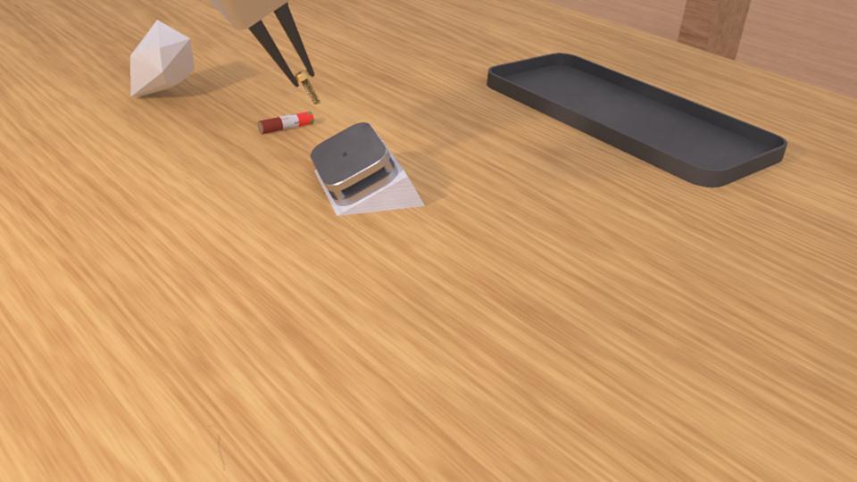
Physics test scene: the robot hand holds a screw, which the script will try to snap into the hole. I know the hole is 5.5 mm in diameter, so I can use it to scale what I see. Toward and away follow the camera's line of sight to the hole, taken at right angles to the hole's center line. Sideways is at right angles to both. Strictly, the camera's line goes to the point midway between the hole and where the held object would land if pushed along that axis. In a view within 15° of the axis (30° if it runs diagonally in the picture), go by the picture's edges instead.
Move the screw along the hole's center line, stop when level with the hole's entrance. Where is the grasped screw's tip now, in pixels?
[344, 151]
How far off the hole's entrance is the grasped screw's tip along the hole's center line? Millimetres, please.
39.0 mm
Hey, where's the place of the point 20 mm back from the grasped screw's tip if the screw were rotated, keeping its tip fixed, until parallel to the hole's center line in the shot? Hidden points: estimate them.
[303, 77]
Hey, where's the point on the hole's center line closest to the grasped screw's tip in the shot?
[318, 106]
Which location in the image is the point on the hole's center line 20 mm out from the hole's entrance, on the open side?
[331, 130]
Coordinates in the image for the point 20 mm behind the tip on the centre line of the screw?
[301, 76]
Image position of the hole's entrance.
[344, 154]
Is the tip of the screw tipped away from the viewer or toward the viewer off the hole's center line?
toward
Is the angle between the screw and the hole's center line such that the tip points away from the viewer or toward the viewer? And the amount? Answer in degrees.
toward, 9.1°
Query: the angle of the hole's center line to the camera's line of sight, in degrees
61.0°
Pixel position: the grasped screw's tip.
[317, 103]
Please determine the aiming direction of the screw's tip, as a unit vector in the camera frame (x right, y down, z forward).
[0.43, 0.77, 0.48]
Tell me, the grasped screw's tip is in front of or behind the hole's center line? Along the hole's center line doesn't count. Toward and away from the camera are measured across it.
behind
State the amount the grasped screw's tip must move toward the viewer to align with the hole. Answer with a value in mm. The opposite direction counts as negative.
+4.5
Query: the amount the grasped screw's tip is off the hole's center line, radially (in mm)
4.6 mm
